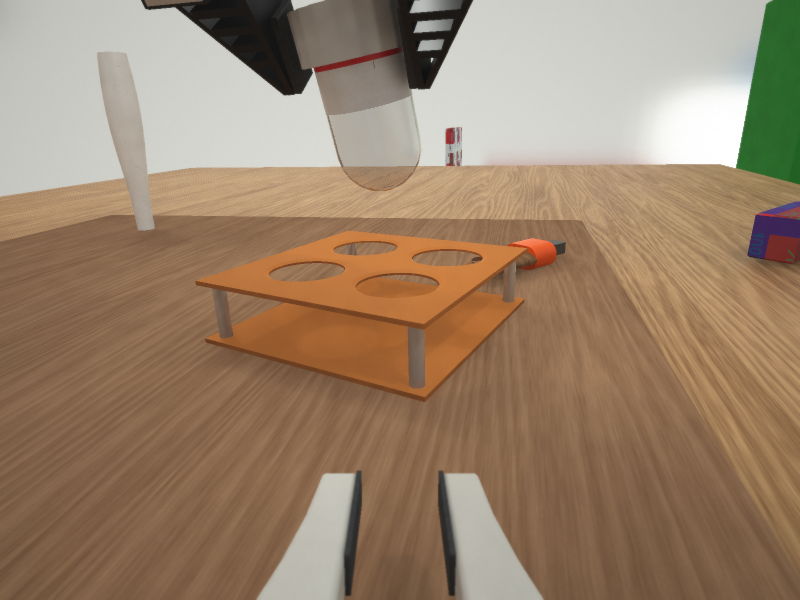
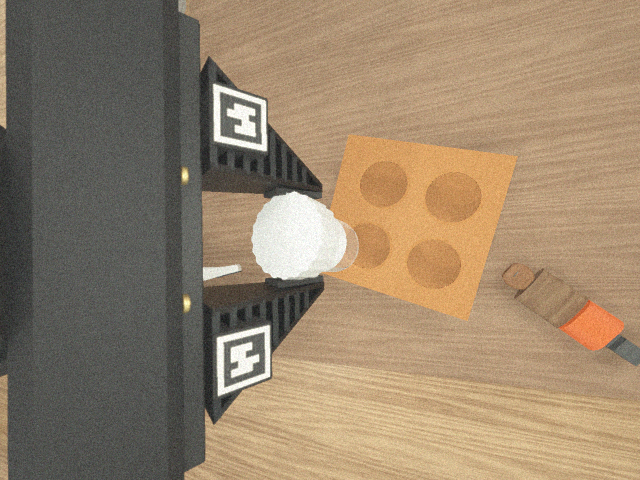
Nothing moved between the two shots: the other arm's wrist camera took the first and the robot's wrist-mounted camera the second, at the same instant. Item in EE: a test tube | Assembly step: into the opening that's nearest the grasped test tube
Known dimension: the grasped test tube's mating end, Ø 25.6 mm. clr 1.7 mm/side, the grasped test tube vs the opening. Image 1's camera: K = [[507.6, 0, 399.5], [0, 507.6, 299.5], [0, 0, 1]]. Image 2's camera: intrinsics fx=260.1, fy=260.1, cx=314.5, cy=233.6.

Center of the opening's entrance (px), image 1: (397, 282)
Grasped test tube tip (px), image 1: (388, 188)
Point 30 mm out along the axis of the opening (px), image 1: (394, 195)
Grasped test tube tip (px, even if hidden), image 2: (343, 248)
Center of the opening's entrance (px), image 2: (366, 246)
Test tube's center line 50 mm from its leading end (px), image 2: (287, 235)
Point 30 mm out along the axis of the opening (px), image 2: (357, 248)
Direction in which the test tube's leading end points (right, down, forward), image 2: [0.50, 0.14, 0.85]
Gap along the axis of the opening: 33.1 mm
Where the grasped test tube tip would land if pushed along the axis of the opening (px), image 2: (355, 245)
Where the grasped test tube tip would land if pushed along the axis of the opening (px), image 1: (391, 288)
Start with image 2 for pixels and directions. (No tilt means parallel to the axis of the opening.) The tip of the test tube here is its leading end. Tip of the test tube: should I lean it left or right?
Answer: Left.
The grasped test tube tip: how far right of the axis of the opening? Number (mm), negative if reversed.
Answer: -7.1
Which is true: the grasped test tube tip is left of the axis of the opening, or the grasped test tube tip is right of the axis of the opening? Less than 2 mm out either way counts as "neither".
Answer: Left
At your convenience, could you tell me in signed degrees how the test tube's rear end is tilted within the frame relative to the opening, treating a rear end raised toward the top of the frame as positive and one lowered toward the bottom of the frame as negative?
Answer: +8°
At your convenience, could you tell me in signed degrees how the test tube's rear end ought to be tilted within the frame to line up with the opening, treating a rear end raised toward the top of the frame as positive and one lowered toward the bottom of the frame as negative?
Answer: -8°
